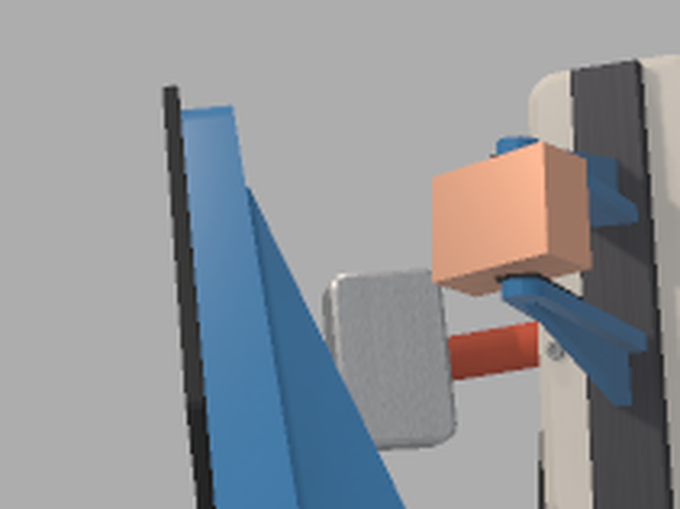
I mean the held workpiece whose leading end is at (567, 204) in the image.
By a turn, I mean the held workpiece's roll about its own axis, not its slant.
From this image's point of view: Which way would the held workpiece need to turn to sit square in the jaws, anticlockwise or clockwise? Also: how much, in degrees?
anticlockwise, 4 deg
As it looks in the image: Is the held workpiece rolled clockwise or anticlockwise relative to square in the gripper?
clockwise
